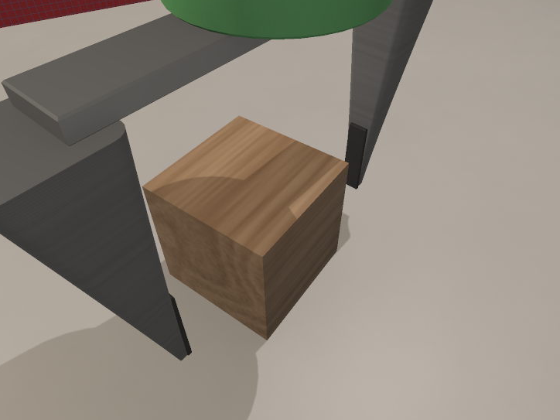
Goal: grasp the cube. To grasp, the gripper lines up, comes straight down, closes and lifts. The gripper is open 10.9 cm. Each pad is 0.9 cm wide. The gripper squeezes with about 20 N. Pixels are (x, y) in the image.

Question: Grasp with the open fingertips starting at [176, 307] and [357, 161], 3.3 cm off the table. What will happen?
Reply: It's held firmly, and lifts cleanly.
